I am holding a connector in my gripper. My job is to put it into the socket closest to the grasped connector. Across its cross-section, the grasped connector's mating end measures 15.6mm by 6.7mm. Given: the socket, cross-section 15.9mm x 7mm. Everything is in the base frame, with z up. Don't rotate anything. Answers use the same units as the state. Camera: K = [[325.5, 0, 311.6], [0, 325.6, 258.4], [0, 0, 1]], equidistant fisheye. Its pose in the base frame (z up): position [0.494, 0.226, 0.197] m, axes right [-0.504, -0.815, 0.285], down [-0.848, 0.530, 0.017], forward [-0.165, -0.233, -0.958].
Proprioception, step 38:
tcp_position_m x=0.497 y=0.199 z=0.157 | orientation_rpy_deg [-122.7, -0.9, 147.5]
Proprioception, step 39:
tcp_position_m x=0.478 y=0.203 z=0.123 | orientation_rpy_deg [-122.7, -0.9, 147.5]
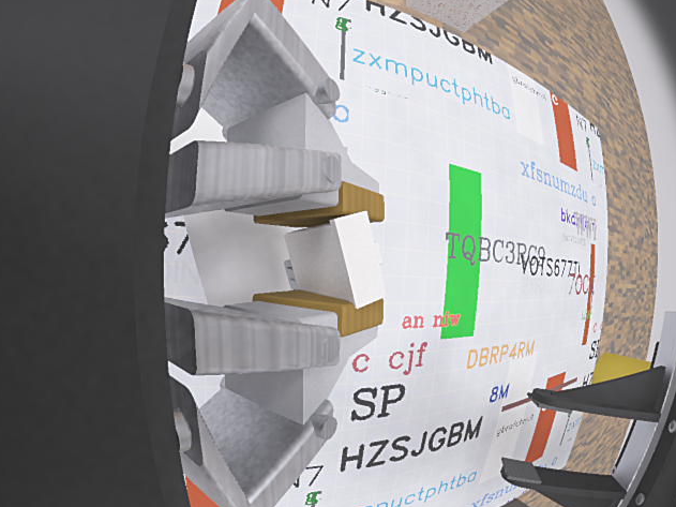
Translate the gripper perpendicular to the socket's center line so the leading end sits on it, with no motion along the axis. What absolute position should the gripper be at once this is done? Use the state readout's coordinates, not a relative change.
x=0.469 y=0.203 z=0.123
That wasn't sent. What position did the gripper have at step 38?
x=0.497 y=0.199 z=0.157
